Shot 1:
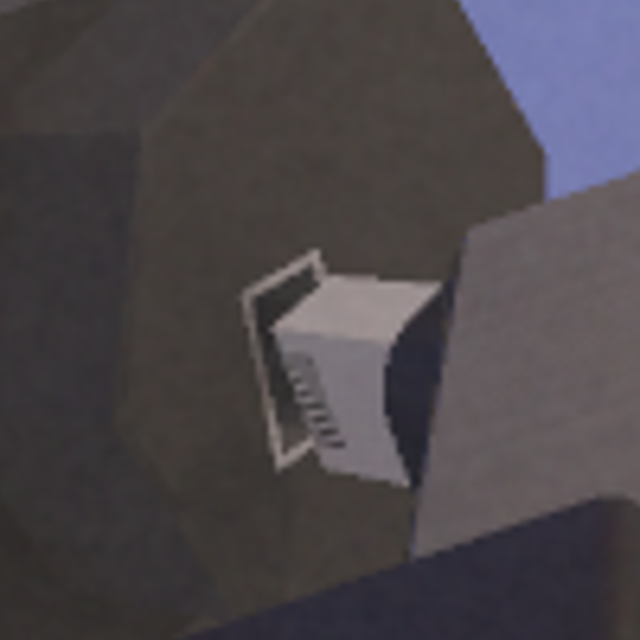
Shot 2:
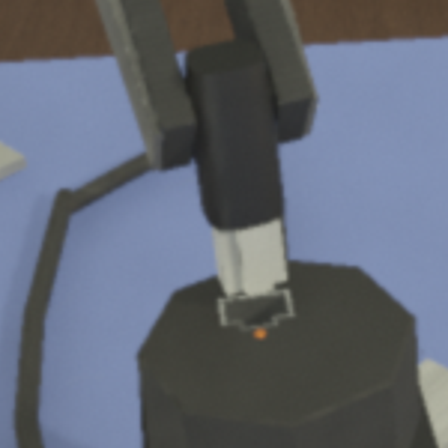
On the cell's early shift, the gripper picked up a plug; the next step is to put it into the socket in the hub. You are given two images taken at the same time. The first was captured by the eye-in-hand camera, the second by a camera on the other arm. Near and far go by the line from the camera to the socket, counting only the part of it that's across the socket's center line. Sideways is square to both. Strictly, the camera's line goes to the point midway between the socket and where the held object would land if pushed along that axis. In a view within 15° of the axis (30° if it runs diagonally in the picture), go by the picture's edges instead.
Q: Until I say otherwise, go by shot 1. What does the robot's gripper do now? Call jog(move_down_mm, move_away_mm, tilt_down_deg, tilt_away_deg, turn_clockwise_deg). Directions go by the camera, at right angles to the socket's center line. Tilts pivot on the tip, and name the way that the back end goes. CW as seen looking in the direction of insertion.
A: jog(-0.8, 1.6, -2, 2, 11)
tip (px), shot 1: [325, 369]
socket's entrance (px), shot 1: [298, 356]
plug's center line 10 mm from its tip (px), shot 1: [412, 382]
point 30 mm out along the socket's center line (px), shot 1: [582, 375]
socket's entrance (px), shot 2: [255, 307]
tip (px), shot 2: [252, 279]
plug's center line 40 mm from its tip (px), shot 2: [227, 89]
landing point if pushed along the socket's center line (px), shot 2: [255, 302]
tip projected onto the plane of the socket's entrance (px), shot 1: [282, 366]

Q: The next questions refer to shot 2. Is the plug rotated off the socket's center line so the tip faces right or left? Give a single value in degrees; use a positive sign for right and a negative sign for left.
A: 1

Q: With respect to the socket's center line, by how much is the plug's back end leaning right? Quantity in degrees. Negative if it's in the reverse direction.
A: -1
